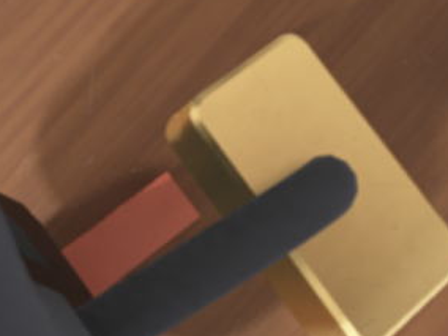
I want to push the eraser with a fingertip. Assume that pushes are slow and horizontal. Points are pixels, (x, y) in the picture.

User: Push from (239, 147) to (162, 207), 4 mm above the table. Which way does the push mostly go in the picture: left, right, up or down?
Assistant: left

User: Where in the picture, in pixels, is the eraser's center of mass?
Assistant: (128, 235)

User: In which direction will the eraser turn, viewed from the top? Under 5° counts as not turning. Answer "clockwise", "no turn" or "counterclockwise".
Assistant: no turn
